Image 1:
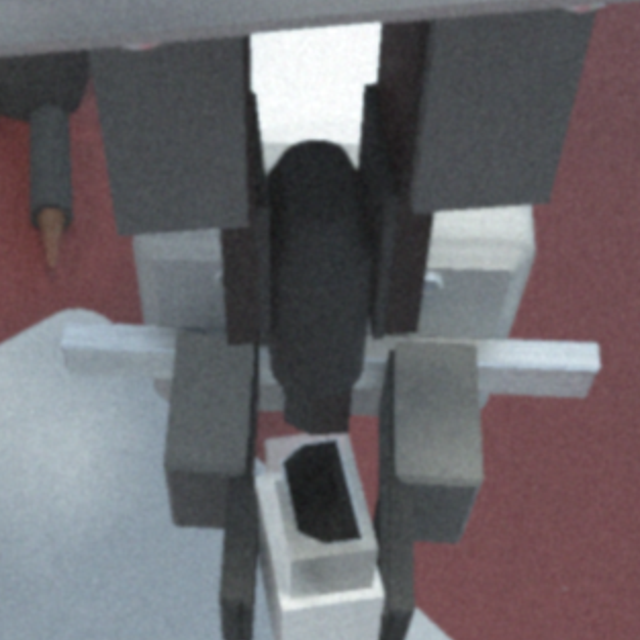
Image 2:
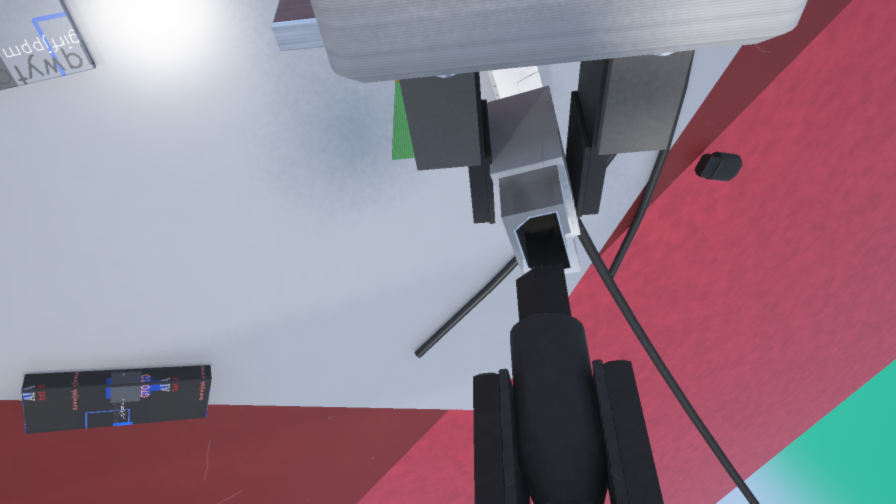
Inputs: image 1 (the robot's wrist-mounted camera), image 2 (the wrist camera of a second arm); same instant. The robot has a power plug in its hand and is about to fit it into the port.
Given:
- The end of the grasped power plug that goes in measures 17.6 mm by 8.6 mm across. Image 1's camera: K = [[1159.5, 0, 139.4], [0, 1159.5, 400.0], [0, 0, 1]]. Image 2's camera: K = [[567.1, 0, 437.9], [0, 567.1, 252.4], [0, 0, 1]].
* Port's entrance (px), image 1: (319, 492)
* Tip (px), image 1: (310, 386)
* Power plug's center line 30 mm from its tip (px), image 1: (315, 235)
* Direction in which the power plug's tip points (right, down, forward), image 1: [0.10, 0.60, 0.80]
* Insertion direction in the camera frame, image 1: [0.10, 0.60, 0.80]
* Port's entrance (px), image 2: (542, 245)
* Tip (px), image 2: (543, 296)
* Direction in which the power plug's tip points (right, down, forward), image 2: [0.03, -0.74, 0.67]
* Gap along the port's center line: 18.4 mm
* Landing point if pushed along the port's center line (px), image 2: (534, 226)
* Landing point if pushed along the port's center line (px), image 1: (308, 458)
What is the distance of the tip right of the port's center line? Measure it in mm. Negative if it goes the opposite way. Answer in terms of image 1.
-1.8
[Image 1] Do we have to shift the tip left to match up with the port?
No
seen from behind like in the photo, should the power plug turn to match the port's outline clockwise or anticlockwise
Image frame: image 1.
anticlockwise
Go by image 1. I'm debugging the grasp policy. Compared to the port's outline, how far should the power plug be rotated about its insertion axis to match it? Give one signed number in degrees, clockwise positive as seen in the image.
-6°
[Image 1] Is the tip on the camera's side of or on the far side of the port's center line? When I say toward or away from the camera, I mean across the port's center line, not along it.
Far side
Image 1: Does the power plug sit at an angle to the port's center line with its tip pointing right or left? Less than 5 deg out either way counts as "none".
none
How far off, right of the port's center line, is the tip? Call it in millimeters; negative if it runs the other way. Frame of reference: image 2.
-1.2
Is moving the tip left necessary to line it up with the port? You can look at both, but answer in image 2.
No
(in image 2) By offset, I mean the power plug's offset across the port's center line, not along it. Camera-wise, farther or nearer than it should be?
Nearer
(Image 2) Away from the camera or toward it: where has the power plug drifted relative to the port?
Toward it
